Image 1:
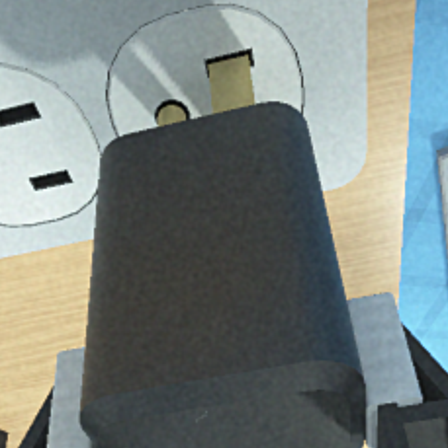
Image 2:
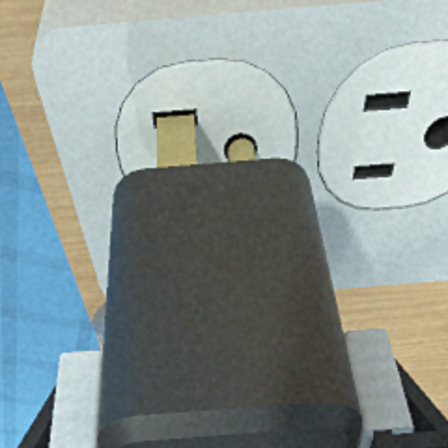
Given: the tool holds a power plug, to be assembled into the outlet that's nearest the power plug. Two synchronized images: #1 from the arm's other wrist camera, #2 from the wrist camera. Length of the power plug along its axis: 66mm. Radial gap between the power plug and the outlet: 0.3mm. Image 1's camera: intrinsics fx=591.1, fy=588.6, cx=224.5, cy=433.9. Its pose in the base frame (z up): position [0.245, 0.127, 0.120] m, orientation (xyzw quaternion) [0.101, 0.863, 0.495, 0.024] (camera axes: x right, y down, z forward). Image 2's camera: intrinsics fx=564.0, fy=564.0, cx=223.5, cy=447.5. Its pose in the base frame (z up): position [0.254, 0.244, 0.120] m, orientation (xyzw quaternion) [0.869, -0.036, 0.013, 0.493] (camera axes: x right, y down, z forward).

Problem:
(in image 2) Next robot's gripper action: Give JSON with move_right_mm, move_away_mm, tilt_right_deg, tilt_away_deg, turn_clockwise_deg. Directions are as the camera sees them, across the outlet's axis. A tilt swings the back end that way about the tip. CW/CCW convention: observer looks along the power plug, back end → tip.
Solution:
{"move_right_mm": -0.1, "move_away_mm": 0.0, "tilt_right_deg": 0, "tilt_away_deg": 0, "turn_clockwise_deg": 0}
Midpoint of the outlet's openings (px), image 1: (206, 109)
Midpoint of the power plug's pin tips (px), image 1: (206, 109)
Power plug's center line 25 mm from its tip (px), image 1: (213, 208)
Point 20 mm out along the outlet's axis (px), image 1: (212, 186)
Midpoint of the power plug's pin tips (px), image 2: (208, 153)
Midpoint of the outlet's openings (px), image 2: (207, 152)
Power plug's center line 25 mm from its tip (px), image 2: (215, 247)
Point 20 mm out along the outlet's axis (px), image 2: (213, 225)
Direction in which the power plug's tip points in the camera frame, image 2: [-0.06, -0.86, 0.51]
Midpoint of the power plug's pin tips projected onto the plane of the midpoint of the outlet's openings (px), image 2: (208, 152)
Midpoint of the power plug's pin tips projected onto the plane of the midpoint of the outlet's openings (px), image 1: (206, 109)
